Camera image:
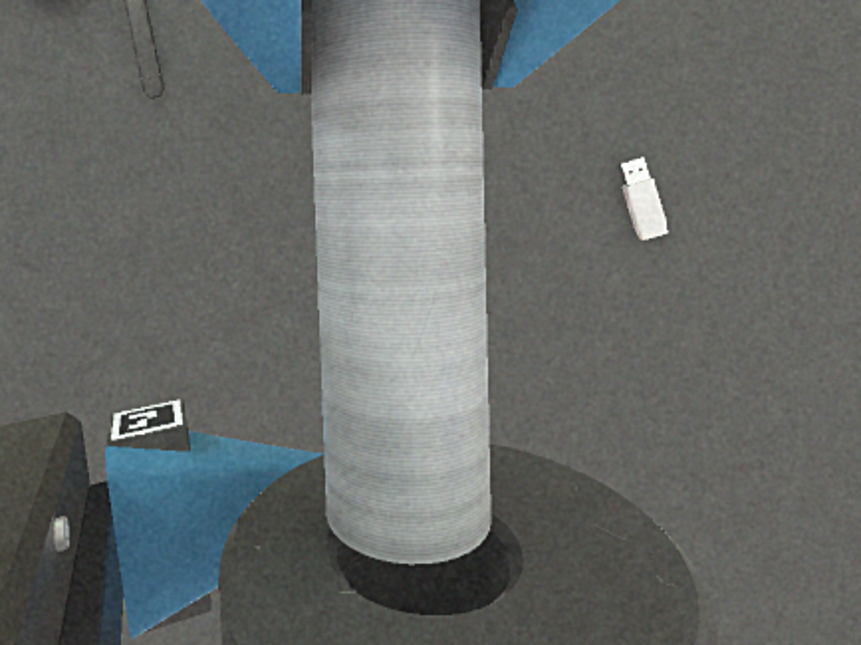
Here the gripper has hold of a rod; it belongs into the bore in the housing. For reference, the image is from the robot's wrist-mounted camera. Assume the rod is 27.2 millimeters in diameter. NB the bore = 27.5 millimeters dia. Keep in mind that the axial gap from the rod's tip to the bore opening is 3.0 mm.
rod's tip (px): [407, 510]
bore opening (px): [422, 543]
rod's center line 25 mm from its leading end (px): [402, 364]
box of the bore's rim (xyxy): [337, 497, 510, 605]
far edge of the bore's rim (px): [419, 497]
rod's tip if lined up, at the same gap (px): [421, 525]
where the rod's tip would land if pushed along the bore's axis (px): [407, 527]
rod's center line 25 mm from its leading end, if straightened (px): [402, 364]
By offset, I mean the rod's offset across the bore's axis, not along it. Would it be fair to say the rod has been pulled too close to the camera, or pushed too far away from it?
pushed
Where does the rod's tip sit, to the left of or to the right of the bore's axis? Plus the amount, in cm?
0.23 cm left
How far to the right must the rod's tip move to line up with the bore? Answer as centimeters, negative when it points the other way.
+0.23
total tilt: 0.0°
